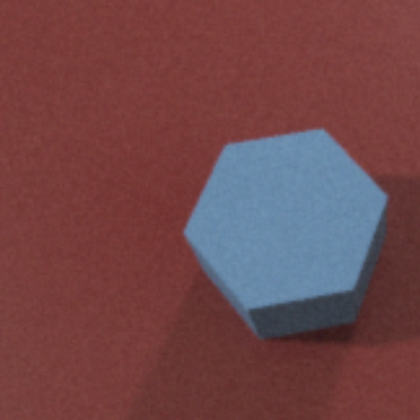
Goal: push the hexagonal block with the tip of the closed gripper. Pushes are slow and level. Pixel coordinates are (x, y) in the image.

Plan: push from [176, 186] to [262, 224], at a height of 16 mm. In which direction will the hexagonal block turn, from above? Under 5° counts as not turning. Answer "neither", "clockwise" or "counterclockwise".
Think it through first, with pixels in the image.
In the image, it goes mostly right.
The center of mass is at [291, 235].
The push's line passes through the center of mass.
Pushing right, through the center of mass, slides it with almost no turn.
Answer: neither
